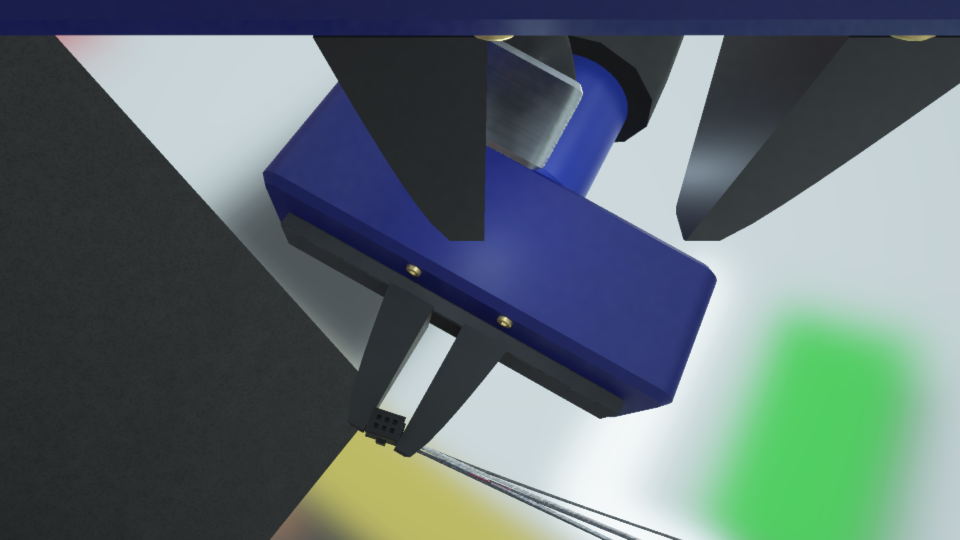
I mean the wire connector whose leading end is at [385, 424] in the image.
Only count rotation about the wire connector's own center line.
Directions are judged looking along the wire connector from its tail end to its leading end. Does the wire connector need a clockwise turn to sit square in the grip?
no
